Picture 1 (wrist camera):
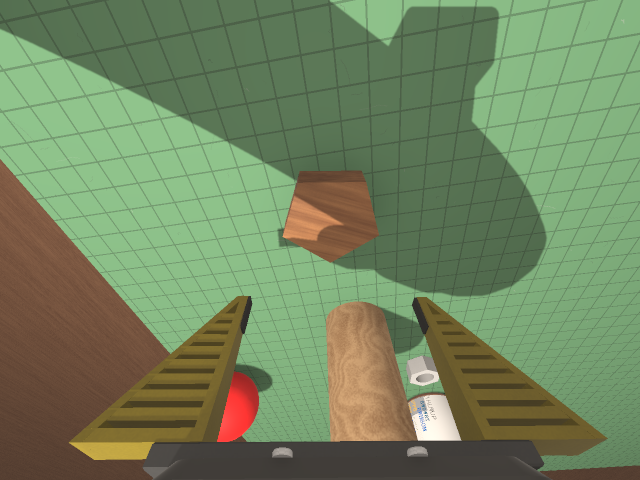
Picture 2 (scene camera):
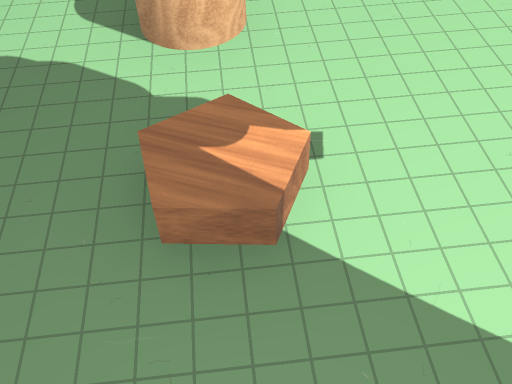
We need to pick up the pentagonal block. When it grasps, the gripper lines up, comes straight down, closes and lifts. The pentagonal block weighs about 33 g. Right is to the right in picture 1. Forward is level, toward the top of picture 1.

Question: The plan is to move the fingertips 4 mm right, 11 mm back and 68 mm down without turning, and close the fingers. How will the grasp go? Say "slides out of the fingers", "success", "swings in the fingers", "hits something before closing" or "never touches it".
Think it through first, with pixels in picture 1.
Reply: Open fingertips: (279, 238) and (387, 240)
Their height above the table: 12 mm
Way in: clear.
The fingers overlap it by 8 mm from their tips.
They meet a corner or a slope.
That's too steep for friction to hold.
Answer: slides out of the fingers
